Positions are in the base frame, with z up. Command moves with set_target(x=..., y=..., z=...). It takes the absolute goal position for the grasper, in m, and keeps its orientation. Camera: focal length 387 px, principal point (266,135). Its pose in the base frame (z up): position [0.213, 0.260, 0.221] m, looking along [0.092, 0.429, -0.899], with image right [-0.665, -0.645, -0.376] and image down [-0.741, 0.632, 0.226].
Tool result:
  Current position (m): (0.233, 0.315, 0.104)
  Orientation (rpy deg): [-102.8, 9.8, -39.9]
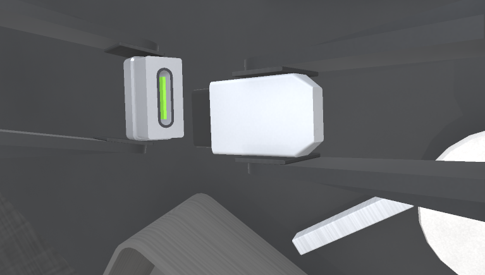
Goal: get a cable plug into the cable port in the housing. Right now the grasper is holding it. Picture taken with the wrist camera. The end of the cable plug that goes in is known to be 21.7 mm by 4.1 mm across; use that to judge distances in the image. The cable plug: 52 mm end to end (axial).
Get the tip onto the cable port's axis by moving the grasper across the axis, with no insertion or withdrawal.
set_target(x=0.241, y=0.311, z=0.106)
